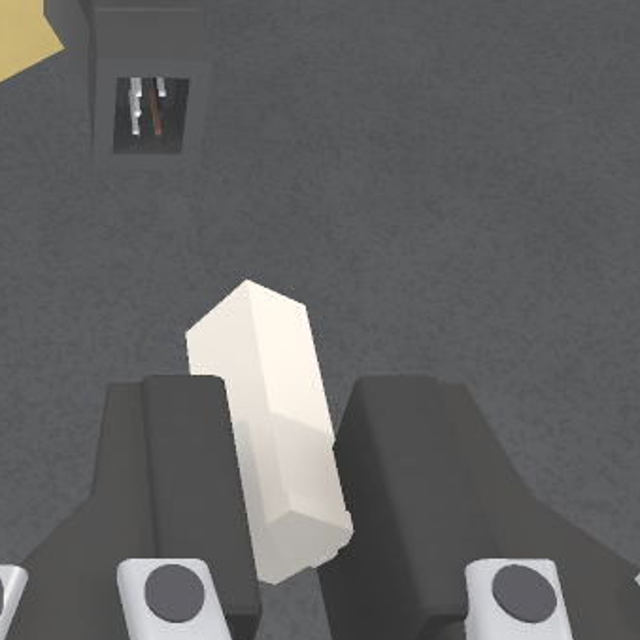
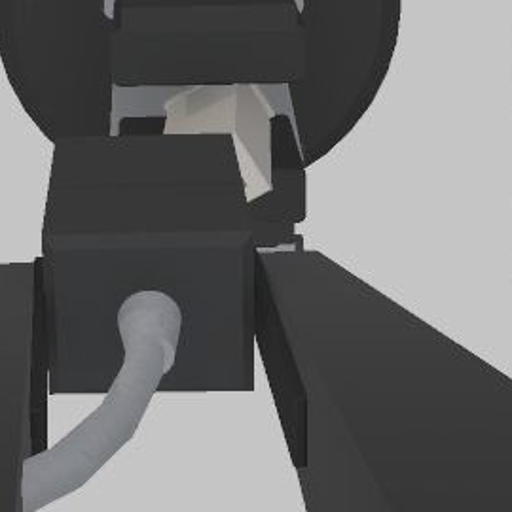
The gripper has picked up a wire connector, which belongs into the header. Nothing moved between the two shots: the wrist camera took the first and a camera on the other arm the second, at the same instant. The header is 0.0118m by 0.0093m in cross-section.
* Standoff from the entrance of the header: 28.2 mm
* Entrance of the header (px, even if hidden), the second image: [145, 204]
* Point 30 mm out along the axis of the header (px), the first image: [171, 274]
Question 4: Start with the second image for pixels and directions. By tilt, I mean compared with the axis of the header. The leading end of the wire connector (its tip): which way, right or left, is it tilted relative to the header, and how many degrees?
Left, 5.3°
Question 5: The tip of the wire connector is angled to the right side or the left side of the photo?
It is angled to the left side.
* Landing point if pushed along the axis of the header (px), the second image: [231, 289]
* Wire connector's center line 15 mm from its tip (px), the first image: [262, 428]
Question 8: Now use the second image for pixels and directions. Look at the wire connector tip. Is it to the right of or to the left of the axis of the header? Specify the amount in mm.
7.5 mm right
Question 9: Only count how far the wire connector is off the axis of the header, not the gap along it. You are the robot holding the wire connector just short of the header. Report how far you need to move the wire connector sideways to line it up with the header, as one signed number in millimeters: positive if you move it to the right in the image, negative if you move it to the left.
-7.5 mm
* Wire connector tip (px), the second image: [213, 183]
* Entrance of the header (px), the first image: [150, 117]
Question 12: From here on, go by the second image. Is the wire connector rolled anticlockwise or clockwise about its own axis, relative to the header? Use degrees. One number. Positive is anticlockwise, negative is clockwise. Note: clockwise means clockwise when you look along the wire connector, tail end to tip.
-30.8
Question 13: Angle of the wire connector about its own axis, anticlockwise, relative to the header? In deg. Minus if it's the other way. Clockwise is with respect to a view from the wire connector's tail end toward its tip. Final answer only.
-30.8
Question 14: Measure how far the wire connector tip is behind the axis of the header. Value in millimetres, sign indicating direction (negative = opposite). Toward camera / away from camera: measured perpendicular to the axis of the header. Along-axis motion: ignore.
+10.0
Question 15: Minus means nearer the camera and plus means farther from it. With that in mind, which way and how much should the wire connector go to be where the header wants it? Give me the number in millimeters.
-10.0 mm
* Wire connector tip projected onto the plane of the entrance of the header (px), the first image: [213, 169]
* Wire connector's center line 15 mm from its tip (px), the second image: [216, 139]
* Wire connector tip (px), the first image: [244, 317]
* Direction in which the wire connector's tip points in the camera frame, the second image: [-0.11, 0.28, -0.95]
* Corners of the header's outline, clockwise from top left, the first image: [116, 77], [190, 78], [181, 154], [112, 154]
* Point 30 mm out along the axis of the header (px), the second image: [141, 106]
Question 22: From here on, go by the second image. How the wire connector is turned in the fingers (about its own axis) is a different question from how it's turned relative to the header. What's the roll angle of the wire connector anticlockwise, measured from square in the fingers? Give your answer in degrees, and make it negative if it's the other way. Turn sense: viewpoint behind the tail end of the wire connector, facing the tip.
-30.8
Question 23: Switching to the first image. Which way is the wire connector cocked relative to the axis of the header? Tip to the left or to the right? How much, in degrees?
1.4° right
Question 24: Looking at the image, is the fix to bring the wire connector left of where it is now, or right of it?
The fix is to bring it left.
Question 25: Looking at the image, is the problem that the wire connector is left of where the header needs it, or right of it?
It's right of it.
